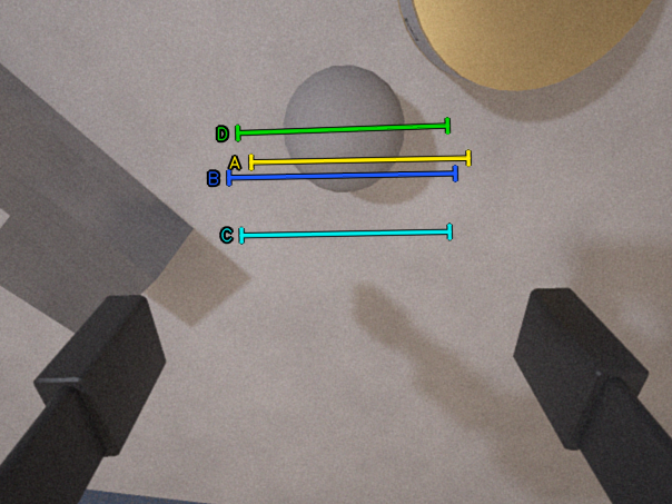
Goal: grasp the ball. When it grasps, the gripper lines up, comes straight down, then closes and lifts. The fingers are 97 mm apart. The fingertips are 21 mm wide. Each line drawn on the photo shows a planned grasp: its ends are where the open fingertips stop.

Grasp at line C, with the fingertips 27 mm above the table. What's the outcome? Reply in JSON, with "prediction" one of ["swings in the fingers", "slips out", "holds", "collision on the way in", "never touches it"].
{"prediction": "never touches it"}
